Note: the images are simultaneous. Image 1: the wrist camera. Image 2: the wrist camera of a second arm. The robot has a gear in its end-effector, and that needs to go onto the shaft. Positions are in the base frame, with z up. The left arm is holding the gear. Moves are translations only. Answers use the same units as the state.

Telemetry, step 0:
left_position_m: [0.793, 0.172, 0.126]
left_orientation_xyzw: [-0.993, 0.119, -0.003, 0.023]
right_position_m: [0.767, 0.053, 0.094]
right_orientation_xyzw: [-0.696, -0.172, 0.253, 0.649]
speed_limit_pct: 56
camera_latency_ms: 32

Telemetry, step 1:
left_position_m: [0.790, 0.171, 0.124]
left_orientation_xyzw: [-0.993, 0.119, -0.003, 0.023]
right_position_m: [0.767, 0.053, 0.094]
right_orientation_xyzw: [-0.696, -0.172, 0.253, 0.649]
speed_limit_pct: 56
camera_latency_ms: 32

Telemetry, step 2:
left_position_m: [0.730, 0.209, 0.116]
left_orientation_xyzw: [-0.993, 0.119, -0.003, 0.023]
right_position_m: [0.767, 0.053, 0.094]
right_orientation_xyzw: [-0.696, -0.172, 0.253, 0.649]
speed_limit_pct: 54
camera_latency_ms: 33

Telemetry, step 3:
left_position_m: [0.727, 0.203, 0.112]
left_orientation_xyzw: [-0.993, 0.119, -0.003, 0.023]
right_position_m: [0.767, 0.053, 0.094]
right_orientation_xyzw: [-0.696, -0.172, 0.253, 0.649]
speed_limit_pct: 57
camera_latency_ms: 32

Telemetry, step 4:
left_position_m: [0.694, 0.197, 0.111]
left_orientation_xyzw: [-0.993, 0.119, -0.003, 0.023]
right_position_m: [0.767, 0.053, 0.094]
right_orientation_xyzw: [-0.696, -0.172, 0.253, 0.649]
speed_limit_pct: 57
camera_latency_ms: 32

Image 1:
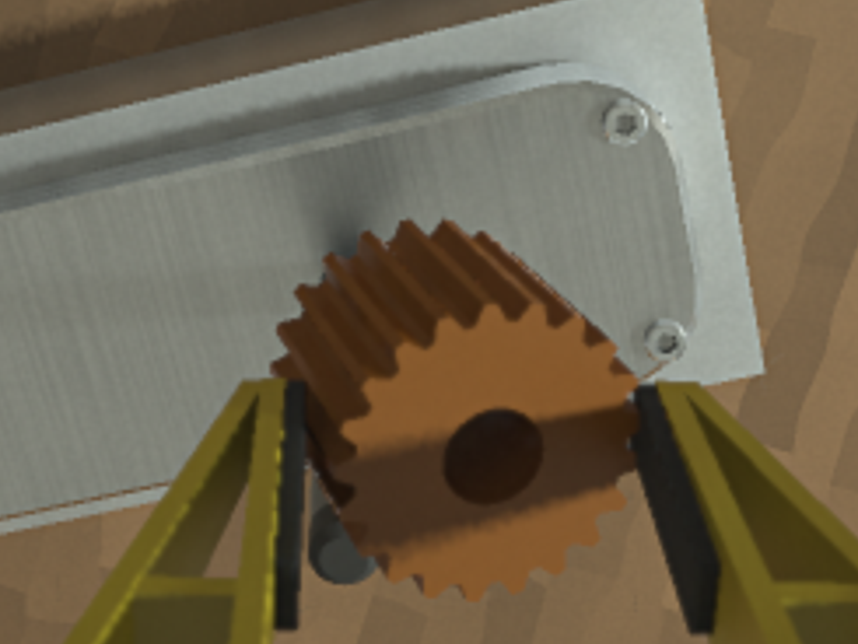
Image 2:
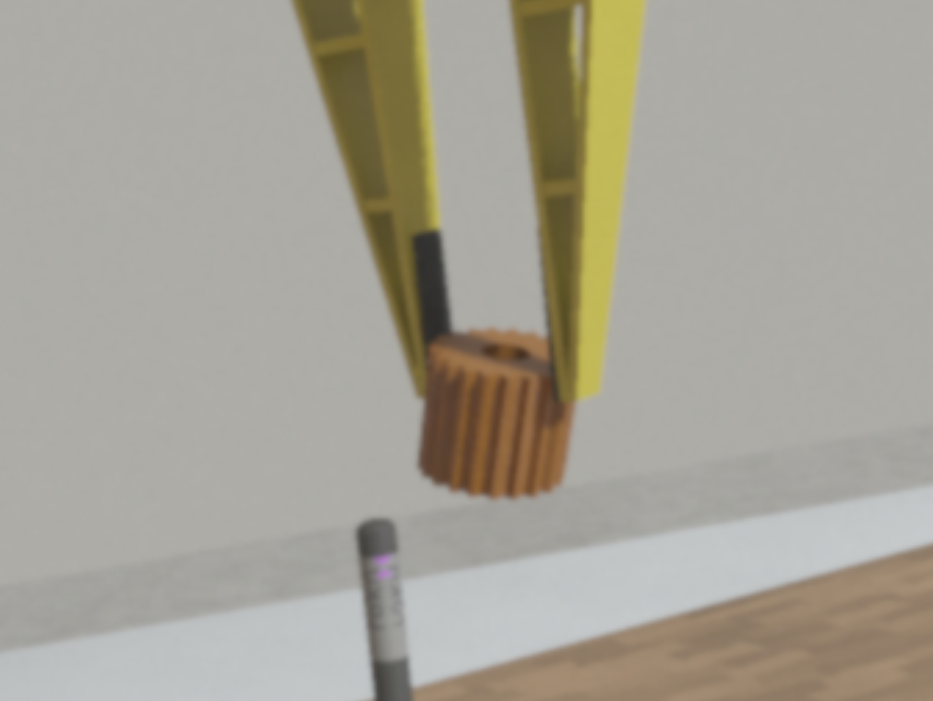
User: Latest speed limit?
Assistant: 57%
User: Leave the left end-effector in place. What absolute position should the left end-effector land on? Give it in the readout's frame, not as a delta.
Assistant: [0.694, 0.197, 0.111]
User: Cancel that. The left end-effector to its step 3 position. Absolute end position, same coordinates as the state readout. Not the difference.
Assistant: [0.727, 0.203, 0.112]
